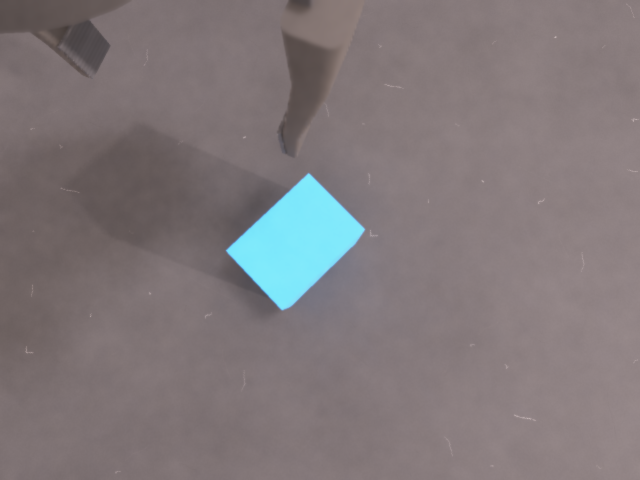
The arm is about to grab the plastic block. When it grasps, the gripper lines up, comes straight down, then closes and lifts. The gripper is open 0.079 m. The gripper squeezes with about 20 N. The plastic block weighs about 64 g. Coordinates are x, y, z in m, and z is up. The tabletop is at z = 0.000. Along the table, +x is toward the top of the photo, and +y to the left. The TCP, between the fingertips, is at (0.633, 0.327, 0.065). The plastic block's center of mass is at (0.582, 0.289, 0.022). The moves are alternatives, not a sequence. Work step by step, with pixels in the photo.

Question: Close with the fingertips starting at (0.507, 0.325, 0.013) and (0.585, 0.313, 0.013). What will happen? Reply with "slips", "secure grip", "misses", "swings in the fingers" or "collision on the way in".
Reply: Open fingertips: (222, 405) and (252, 241)
Their height above the table: 0.013 m
Way in: a finger hits the plastic block at (246, 231).
Answer: collision on the way in

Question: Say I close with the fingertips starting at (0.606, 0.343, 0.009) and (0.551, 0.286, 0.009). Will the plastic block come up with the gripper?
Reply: Open fingertips: (195, 202) and (305, 310)
Their height above the table: 0.009 m
Way in: clear.
The fingers overlap it by 0.034 m from their tips.
Width at the pads: 0.035 m
Once gripped, the pads press on it about 5° from head-on.
Weight: about 64 g
Center of mass: (298, 246), 0.021 m horizontally from the middle of where it's gripped
The pads can hold that.
Answer: Yes
